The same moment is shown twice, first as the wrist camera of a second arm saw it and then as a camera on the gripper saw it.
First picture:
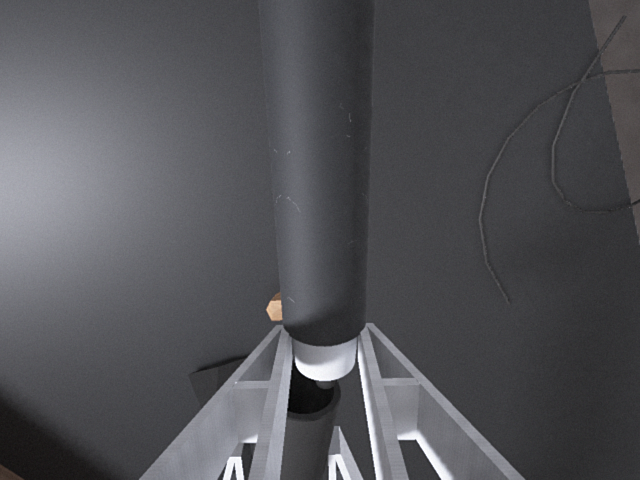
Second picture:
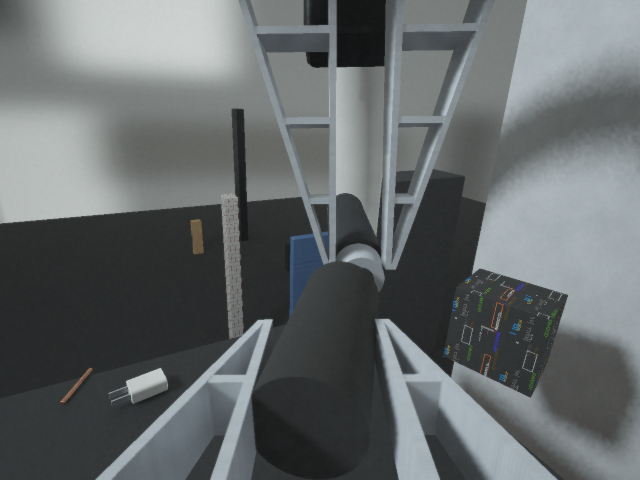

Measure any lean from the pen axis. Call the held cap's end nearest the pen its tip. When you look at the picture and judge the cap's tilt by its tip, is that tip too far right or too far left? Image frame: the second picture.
The tip is too far right.
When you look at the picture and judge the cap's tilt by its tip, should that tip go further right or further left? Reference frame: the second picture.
The tip should go further left.
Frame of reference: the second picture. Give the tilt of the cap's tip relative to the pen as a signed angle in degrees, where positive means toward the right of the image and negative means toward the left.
+10°
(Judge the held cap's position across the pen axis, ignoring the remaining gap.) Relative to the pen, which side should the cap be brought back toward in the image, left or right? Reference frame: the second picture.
Right
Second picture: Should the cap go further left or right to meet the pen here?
right
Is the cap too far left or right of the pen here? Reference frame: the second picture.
left
